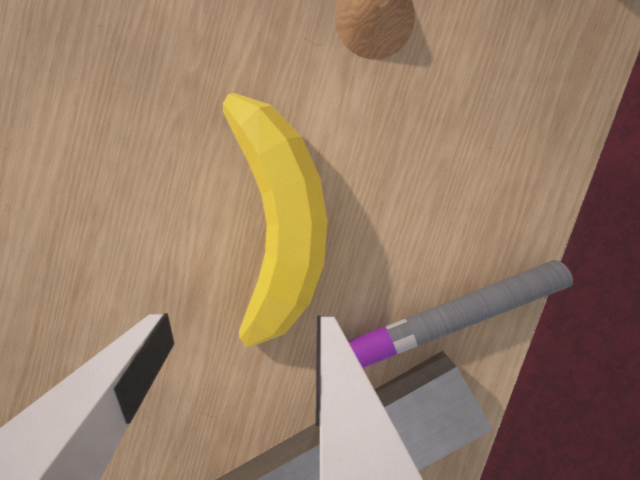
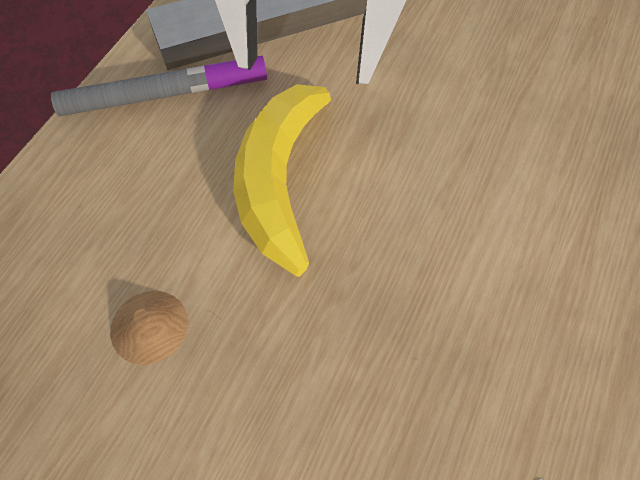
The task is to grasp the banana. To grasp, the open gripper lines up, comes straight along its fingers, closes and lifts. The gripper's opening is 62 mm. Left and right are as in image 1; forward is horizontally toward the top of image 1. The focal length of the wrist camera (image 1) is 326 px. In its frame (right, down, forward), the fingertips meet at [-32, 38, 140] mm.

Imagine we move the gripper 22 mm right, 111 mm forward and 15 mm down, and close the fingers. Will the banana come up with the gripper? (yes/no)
no
